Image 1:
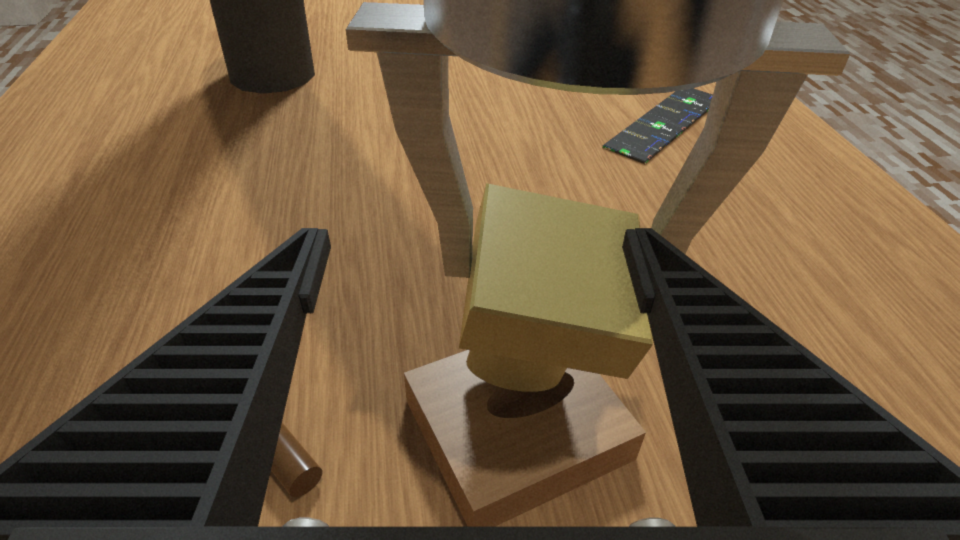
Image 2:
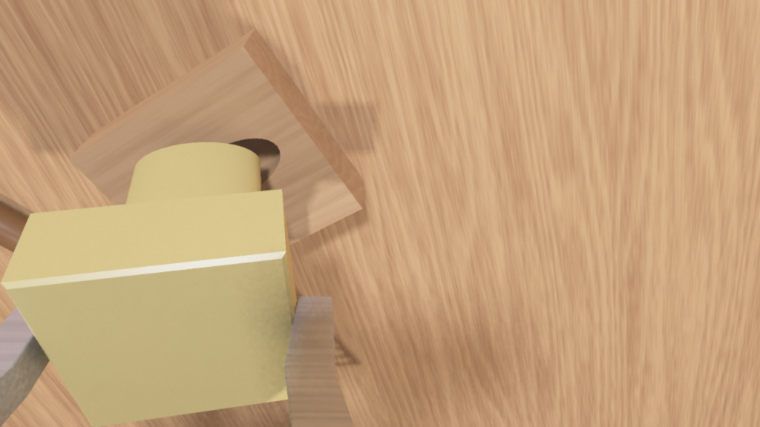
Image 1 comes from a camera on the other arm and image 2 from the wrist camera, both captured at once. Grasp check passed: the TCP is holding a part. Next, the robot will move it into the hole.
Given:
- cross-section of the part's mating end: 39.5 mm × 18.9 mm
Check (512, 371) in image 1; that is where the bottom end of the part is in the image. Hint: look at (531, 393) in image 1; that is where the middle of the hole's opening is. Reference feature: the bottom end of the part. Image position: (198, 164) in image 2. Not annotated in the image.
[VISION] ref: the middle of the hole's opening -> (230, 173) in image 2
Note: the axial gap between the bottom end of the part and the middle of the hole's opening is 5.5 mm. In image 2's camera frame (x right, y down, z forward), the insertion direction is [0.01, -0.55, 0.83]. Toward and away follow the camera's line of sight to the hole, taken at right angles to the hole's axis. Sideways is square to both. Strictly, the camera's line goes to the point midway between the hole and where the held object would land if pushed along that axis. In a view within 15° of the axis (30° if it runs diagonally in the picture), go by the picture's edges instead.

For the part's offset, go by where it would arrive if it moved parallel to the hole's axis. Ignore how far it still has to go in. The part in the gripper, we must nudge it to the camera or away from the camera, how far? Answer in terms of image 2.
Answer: Away from the camera, 1.2 mm.
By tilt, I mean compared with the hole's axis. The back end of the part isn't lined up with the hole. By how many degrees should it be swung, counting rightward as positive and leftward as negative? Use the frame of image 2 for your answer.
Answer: -12°
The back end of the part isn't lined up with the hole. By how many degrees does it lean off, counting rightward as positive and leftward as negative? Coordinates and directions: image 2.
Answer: +12°
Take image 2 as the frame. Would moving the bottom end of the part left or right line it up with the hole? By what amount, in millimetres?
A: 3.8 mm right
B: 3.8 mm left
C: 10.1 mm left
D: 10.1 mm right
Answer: D
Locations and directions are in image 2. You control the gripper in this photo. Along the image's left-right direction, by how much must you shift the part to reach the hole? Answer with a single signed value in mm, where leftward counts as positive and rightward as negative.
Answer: -10.1 mm
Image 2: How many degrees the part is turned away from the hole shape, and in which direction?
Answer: 31° clockwise
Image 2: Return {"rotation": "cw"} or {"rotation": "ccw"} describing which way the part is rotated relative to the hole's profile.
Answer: {"rotation": "cw"}
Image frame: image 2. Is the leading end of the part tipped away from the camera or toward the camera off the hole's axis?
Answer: Toward
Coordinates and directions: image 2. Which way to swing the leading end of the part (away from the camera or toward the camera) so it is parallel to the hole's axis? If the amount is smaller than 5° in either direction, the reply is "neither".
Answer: neither
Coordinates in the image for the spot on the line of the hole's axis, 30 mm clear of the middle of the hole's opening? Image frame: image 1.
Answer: (537, 344)
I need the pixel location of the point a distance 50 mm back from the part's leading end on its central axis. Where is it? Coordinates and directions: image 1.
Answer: (544, 298)
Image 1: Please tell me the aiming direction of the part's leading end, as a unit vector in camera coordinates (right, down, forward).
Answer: [-0.17, 0.63, 0.76]
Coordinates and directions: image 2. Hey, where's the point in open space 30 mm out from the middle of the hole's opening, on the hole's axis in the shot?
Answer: (207, 223)
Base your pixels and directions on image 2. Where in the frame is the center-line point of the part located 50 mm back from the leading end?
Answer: (186, 277)
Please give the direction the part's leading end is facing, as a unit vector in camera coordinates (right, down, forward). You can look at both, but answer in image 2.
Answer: [-0.17, -0.65, 0.74]
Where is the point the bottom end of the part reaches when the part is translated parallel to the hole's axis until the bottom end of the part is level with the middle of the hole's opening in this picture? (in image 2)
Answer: (203, 156)
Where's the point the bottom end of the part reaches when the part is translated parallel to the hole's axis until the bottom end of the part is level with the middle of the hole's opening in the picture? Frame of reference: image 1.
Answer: (512, 379)
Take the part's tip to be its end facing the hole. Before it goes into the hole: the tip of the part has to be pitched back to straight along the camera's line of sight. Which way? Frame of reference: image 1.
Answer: Toward the lens
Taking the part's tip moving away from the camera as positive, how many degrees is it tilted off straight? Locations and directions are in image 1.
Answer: 7°
